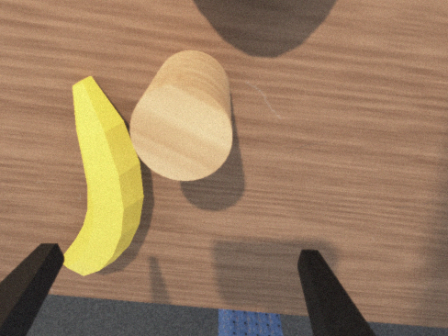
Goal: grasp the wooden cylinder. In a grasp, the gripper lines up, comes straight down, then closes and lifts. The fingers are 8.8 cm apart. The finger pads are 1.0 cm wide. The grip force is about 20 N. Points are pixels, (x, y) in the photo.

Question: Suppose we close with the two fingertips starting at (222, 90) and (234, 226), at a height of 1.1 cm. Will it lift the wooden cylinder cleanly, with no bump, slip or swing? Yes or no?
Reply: No
